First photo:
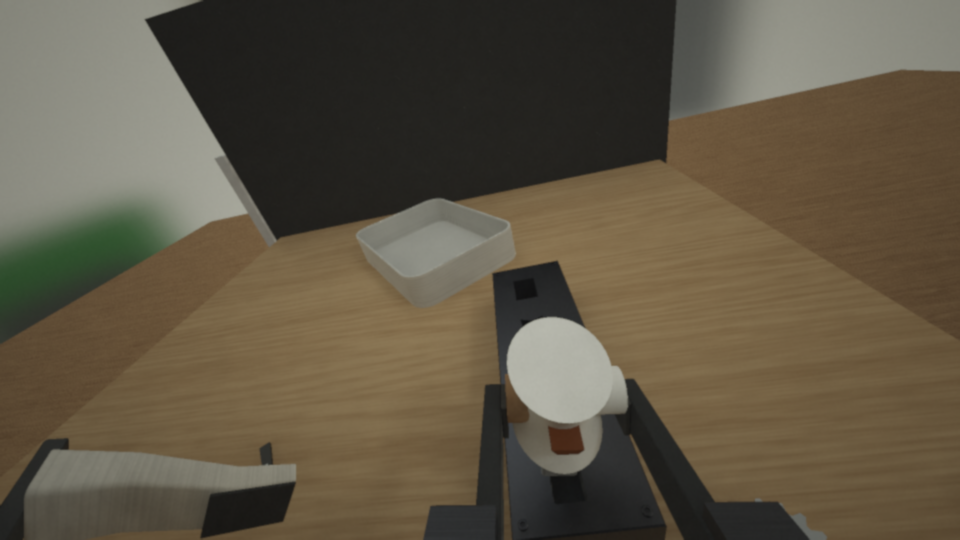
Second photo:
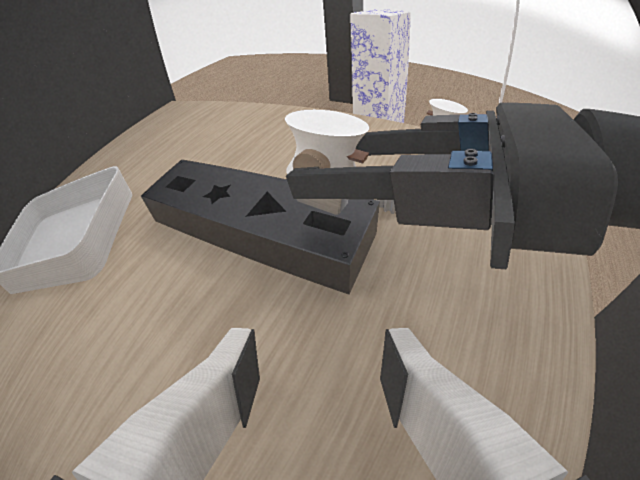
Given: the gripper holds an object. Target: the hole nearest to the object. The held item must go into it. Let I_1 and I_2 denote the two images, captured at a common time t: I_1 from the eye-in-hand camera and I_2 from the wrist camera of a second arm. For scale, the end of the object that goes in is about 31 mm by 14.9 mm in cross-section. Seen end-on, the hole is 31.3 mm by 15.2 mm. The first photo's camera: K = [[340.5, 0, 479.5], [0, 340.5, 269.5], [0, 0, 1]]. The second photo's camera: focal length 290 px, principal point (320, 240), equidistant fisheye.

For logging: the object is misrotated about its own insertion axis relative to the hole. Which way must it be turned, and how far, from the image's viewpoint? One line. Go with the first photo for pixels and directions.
counterclockwise 3 degrees

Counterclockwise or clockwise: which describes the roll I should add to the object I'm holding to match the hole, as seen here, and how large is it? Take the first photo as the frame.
Counterclockwise, 3°.

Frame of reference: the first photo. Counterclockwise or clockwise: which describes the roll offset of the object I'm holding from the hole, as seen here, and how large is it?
Clockwise, 3°.

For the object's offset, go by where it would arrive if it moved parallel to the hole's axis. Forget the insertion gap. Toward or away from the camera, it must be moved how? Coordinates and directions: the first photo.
Toward the camera

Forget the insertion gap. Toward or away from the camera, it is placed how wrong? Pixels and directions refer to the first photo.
Too far away from the camera

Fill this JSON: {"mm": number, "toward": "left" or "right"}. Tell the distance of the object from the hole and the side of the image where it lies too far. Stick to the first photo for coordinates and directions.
{"mm": 2.2, "toward": "left"}

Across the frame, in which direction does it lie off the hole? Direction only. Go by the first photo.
left

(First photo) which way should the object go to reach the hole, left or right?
right

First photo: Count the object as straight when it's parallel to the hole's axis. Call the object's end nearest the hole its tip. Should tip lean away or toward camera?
toward

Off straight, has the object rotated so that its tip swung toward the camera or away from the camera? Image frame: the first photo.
Away from the camera

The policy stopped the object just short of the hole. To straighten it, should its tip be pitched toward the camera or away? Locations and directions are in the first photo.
Its tip should be pitched toward the camera.

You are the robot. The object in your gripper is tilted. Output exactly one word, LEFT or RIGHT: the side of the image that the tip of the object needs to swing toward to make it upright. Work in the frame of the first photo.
RIGHT
